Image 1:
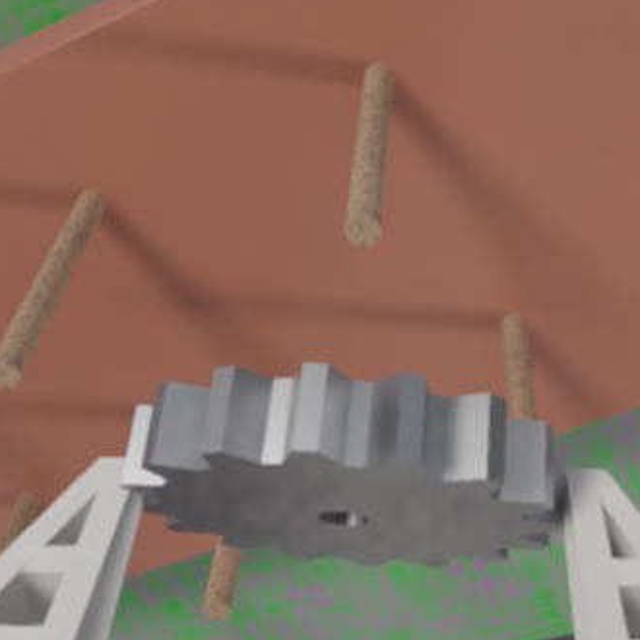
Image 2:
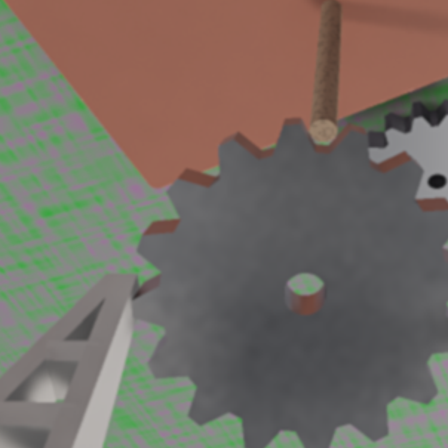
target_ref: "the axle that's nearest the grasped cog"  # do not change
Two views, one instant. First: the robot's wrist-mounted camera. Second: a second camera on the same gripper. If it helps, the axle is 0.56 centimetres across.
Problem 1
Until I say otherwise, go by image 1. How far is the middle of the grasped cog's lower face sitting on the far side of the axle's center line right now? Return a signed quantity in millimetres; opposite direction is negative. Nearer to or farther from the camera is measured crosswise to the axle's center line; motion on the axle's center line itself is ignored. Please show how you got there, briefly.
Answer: Image 1: leading end at (351, 444), axle at (362, 230)
Image 2: leading end at (305, 275), axle at (323, 131)
Let g be the gap along the axis, d the offset away from image 1's camera, and s the offset to the right in image 1
s ≈ 1.2 mm
In image 1 it looks 25.2 mm out along the axis: 0.55 g + 0.84 d - 0.01 s = 25.2
In image 2 it looks 22.8 mm out along the axis: 0.58 g - 0.82 d - 0.03 s = 22.8
Solving: g = 42.5 mm, d = 2.2 mm
Answer: 2.2

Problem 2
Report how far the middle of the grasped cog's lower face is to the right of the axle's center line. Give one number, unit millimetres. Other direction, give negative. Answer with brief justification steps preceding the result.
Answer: Leading end at (351, 444), axle at (362, 230)
Gap along the axis ≈ 42.6 mm
Pushed straight on, it lands at (369, 243)
Its miss has a component of 8.2 px right
Scale that way ≈ 6.63 px/mm
Offset = 8.2 / 6.63 = 1.2 mm
Answer: 1.2

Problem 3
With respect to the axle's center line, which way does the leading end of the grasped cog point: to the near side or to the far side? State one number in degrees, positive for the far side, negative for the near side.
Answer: -28
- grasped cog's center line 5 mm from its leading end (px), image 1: (346, 485)
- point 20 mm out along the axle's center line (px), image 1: (354, 311)
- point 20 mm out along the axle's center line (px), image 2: (318, 194)
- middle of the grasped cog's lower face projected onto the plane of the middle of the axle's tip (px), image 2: (318, 121)
